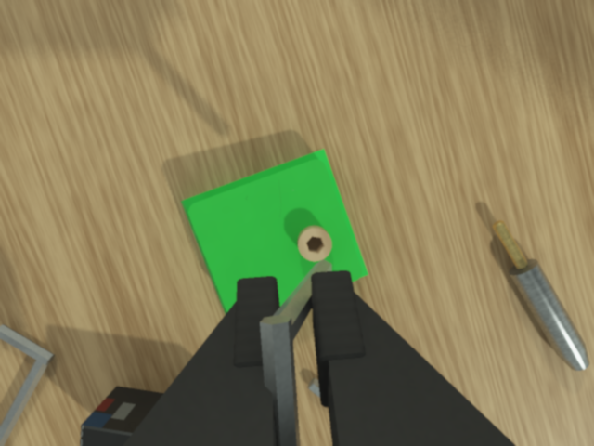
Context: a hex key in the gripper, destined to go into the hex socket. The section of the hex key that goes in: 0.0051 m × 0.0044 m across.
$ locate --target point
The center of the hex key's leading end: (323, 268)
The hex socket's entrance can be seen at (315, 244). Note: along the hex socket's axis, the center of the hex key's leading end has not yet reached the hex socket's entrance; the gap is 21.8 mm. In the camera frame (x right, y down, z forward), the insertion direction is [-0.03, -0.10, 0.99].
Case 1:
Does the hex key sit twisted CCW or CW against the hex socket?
It sits twisted 16° CW.
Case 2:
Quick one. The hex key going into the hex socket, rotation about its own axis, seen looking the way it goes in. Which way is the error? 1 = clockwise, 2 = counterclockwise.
1
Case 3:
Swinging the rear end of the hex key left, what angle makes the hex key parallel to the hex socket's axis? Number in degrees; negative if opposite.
-12
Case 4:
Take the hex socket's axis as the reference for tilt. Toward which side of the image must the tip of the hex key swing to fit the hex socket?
Left
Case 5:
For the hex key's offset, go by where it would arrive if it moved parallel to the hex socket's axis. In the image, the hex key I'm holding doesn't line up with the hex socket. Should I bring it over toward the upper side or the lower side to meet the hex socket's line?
upper
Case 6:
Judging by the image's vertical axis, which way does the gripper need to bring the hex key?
Up
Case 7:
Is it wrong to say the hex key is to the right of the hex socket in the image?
No
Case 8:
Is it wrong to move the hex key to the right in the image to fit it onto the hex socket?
Yes
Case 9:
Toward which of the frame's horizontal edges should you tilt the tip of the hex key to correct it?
Toward the top edge
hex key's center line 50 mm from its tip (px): (286, 322)
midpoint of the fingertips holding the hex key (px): (295, 301)
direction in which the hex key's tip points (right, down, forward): [0.18, -0.07, 0.98]
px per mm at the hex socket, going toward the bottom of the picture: 3.1
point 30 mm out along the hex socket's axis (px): (322, 264)
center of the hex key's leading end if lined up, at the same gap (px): (319, 257)
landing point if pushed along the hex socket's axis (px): (318, 253)
